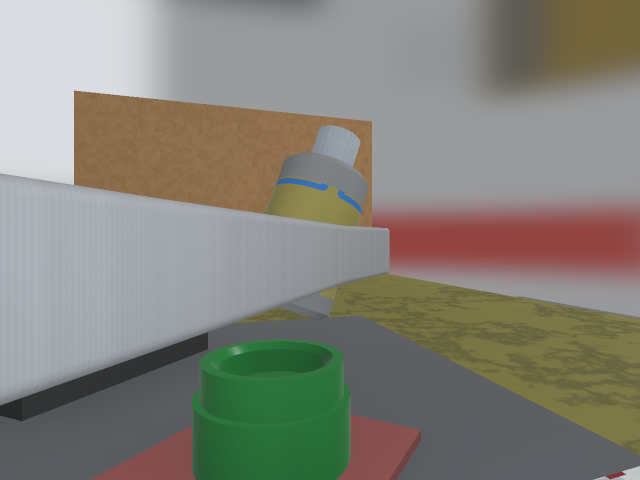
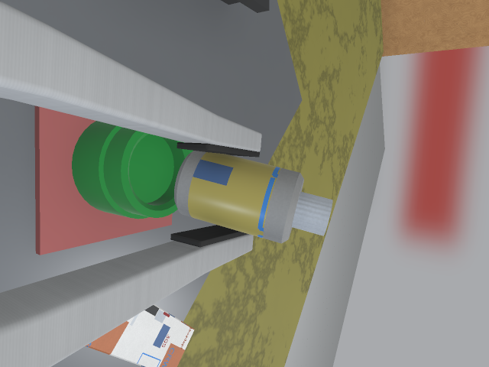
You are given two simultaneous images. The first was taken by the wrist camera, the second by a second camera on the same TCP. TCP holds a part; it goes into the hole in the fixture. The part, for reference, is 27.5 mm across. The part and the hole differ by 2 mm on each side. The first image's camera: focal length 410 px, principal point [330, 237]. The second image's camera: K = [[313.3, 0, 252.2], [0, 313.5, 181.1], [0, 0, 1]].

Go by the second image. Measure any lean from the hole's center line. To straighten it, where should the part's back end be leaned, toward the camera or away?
It should be leaned toward the camera.
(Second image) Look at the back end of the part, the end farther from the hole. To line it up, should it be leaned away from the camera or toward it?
Toward it
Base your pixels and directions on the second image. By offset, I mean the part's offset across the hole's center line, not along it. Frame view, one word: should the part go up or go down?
up
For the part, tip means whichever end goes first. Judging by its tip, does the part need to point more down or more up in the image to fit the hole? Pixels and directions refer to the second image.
down
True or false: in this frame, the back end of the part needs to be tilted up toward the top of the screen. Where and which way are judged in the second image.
True
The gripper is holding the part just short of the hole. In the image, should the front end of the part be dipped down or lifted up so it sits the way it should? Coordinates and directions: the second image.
down
